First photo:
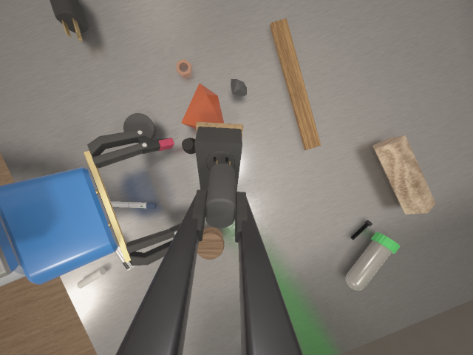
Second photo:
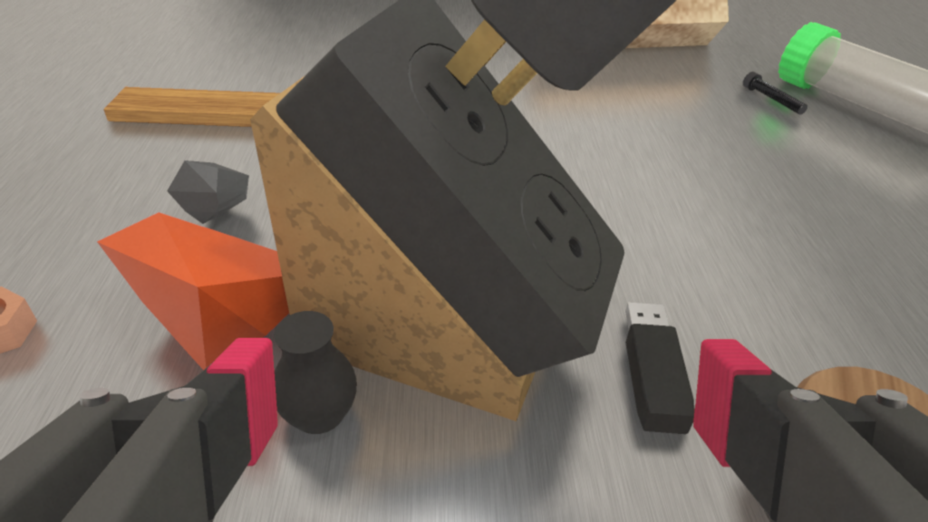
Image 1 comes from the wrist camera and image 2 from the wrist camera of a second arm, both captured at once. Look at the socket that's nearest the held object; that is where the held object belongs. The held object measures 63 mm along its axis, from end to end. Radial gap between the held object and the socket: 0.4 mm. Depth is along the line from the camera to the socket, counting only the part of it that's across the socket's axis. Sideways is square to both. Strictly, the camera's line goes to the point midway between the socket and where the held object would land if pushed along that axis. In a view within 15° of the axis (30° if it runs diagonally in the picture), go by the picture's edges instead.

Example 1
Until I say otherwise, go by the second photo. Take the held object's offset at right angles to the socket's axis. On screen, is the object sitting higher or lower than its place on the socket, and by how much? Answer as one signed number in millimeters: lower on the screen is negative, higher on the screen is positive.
+1.4 mm

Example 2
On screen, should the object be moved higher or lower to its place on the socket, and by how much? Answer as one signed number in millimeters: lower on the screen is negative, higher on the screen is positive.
-1.4 mm

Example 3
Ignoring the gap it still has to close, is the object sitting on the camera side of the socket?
No

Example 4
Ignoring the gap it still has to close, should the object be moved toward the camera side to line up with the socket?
Yes

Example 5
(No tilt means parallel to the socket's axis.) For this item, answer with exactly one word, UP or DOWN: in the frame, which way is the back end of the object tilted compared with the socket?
UP

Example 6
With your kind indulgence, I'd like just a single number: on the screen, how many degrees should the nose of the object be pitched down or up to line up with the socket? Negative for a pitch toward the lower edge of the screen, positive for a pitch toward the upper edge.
+9°
